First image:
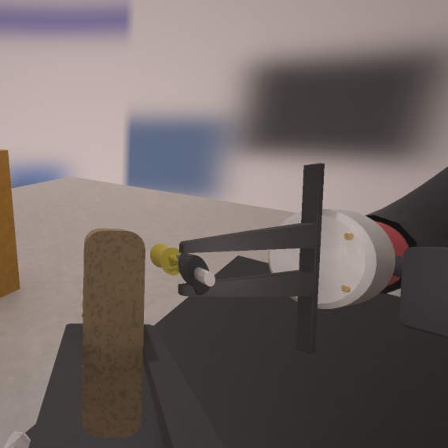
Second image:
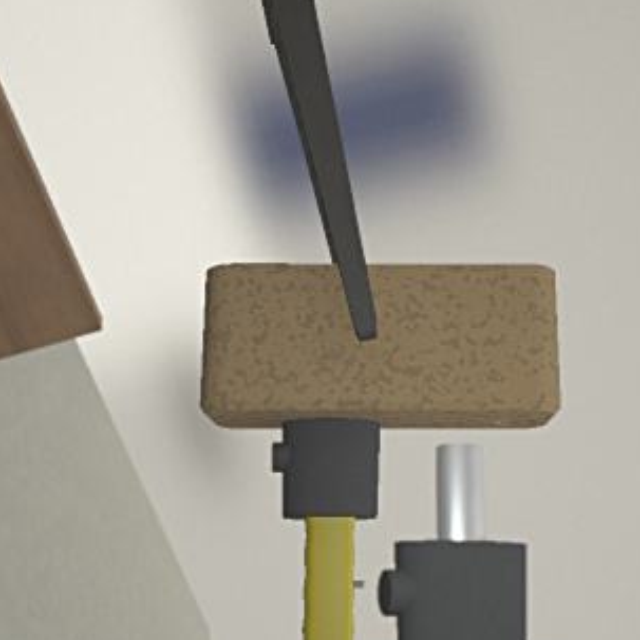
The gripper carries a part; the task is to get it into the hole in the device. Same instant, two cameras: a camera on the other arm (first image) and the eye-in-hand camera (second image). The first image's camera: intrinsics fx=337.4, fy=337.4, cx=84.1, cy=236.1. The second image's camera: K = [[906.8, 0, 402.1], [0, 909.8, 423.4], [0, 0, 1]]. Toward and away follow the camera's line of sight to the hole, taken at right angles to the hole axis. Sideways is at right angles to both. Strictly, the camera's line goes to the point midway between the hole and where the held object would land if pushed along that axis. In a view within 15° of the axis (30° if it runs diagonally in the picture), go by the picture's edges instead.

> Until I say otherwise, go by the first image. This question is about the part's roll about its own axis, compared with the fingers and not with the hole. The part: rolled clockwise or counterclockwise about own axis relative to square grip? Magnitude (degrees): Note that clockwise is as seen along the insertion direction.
19.2° clockwise
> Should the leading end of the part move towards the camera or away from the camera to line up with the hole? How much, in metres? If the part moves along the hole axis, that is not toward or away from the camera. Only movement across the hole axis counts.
0.0494 m towards
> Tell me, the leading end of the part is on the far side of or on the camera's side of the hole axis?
Far side
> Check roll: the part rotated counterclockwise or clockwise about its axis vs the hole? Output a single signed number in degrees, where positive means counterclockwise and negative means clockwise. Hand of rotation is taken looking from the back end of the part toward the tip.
-19.2
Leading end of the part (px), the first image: (209, 279)
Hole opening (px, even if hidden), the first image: (101, 247)
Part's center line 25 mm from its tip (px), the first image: (191, 270)
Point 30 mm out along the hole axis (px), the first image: (98, 242)
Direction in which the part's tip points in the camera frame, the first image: [0.00, 0.05, -1.00]
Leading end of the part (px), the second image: (460, 447)
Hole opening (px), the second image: (515, 422)
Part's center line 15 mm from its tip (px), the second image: (461, 556)
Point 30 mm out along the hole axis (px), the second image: (520, 579)
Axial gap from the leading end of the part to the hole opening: 0.0141 m
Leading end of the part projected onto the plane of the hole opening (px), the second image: (458, 349)
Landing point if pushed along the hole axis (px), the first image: (222, 285)
